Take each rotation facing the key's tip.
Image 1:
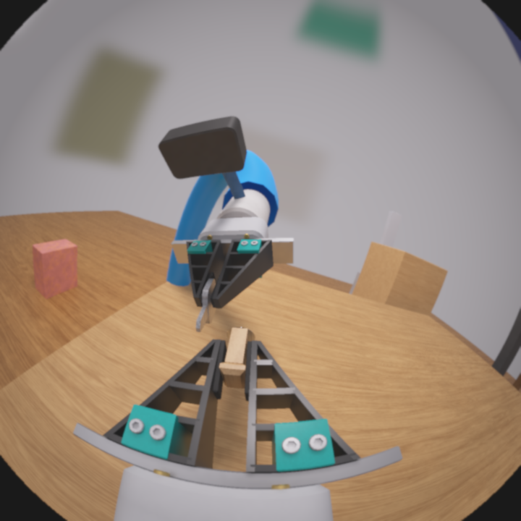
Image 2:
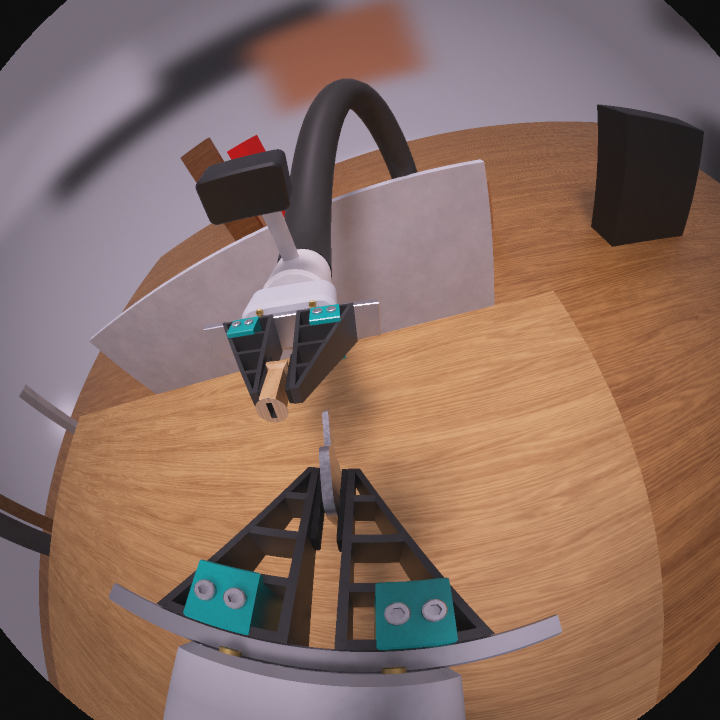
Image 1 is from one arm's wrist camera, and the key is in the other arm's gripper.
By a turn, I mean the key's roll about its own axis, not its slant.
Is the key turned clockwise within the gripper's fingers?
yes
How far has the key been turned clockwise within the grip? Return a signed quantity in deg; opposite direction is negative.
5
